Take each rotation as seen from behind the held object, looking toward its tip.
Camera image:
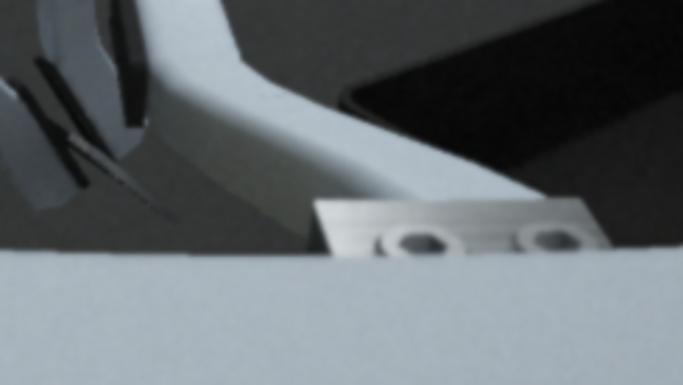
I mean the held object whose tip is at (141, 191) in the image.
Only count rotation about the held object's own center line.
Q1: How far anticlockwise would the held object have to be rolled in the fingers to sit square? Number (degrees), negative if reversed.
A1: +14.2

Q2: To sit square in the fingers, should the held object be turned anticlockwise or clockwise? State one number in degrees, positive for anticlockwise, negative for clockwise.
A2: +14.2
